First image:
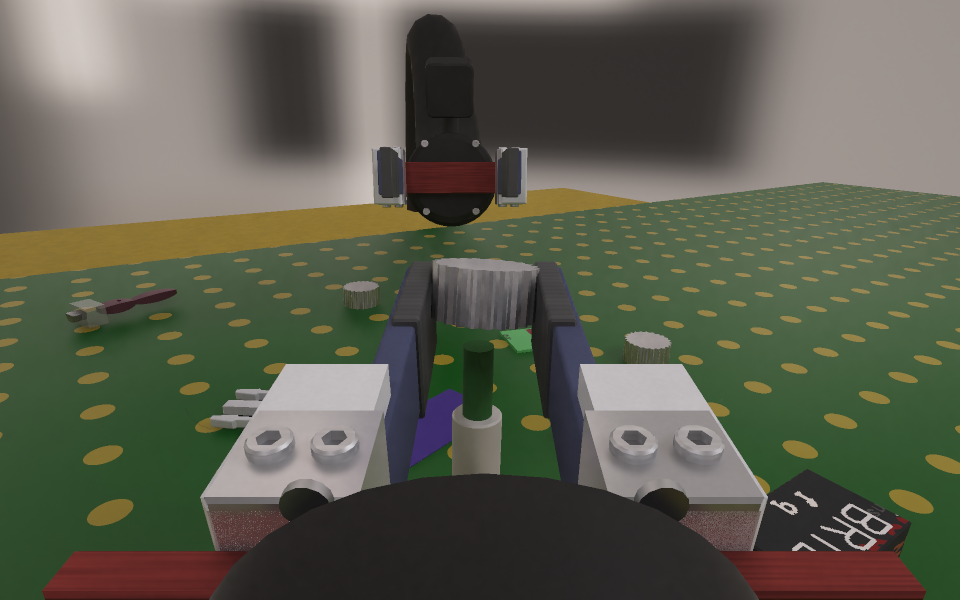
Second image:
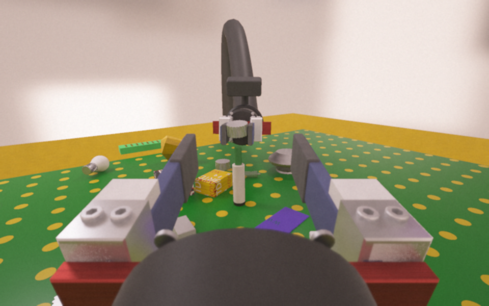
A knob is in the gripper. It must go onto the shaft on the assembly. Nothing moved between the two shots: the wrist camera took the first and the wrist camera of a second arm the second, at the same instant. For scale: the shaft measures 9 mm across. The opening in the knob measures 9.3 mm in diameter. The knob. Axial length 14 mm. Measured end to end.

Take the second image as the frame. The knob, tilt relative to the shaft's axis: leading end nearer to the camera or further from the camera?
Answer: Further

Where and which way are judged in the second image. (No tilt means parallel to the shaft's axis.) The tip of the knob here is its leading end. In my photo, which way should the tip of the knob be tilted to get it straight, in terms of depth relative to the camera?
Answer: Toward the camera

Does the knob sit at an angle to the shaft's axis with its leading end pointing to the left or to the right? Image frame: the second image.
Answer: Right

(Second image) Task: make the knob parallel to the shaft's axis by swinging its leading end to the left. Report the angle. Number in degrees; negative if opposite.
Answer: 3.1

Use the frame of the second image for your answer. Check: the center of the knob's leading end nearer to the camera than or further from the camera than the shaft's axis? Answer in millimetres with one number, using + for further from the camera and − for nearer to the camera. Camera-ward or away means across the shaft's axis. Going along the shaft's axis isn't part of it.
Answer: 12.6

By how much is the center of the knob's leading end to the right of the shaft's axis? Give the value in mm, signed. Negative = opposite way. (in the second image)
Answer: 0.3
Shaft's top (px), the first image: x=478, y=345
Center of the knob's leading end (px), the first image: x=482, y=317
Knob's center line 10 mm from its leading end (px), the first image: x=485, y=279
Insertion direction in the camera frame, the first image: [-0.02, 0.94, 0.34]
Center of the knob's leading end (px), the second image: x=237, y=134
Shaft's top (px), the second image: x=237, y=147
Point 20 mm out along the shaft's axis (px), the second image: x=237, y=131
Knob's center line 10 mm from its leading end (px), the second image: x=237, y=126
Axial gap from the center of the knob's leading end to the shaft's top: 13.5 mm
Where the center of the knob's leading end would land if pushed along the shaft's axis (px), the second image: x=238, y=144
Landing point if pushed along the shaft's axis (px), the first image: x=481, y=365

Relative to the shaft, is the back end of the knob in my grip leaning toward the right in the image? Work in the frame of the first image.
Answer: Yes

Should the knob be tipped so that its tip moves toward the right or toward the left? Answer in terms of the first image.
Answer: Its tip should move toward the right.
